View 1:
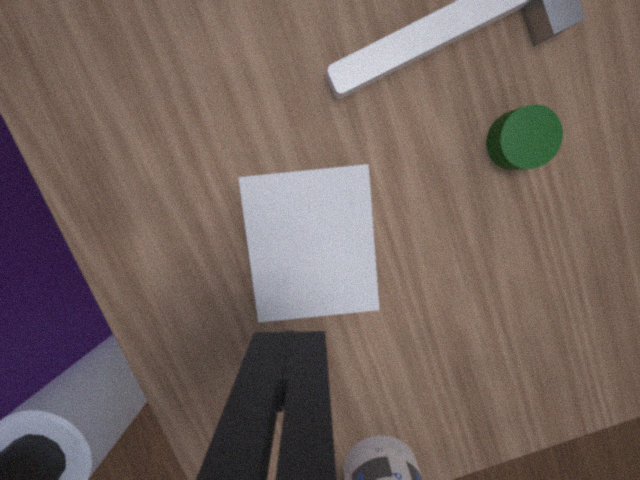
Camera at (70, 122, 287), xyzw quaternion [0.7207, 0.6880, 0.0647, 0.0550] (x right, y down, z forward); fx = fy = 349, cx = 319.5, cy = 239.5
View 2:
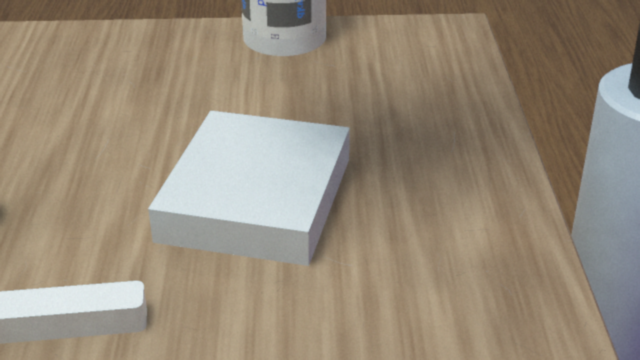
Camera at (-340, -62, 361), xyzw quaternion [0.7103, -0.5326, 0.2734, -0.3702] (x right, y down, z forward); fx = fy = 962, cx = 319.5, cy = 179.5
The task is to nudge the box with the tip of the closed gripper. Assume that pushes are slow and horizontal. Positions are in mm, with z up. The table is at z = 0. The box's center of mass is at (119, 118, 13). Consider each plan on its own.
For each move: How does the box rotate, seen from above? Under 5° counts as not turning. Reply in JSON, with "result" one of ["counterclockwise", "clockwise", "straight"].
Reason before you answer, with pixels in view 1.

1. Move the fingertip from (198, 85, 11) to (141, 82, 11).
Center of mass: (311, 243)
Path: (277, 337) to (268, 271)
Looking along the push, its line passes 37 mm left of the center of mass.
Pushing on the left turns it clockwise.
Answer: {"result": "clockwise"}

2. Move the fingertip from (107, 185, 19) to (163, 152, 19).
Center of mass: (311, 243)
Path: (397, 224) to (356, 295)
Looking along the push, its line passes 51 mm left of the center of mass.
Pushing on the left turns it clockwise.
Answer: {"result": "clockwise"}

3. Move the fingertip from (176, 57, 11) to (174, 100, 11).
Center of mass: (311, 243)
Path: (241, 313) to (293, 308)
Looking along the push, its line passes 53 mm right of the center of mass.
Pushing on the right turns it counterclockwise.
Answer: {"result": "counterclockwise"}
